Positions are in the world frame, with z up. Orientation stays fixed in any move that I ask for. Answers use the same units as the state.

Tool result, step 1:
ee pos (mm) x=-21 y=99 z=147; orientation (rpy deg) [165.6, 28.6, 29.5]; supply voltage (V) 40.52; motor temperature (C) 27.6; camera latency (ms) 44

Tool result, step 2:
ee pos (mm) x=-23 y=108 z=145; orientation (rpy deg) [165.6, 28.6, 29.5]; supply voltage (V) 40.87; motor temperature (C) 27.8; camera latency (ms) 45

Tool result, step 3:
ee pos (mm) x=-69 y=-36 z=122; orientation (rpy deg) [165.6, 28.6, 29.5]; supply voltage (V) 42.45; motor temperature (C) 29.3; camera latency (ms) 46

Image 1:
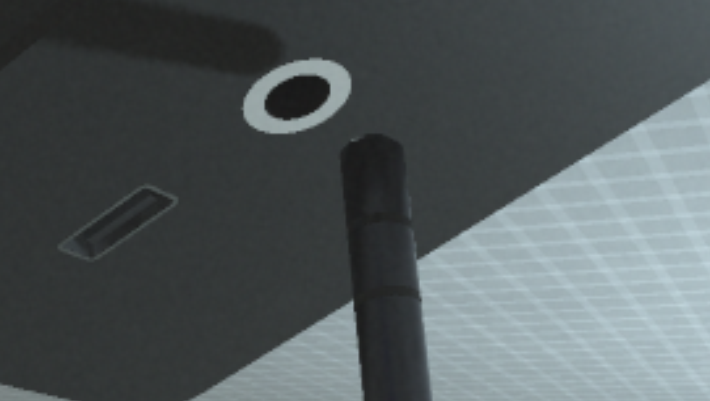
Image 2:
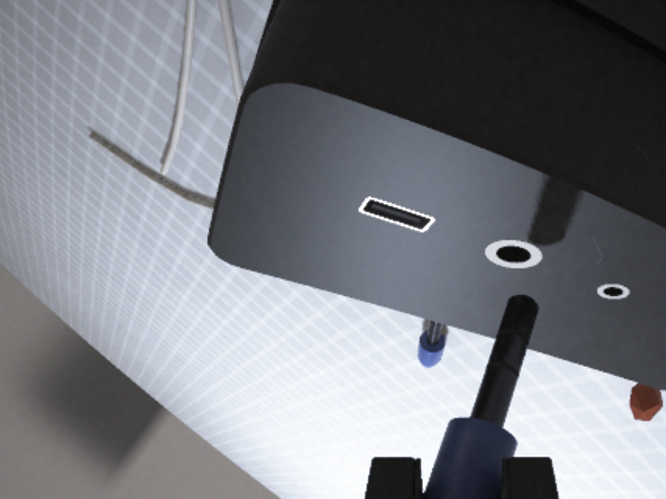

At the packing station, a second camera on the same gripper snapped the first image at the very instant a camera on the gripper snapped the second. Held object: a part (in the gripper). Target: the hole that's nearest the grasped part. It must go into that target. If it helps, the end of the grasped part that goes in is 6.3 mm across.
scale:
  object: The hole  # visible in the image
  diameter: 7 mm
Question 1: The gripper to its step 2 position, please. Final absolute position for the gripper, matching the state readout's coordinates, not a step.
x=-23 y=108 z=145
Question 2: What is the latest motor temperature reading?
29.3 C
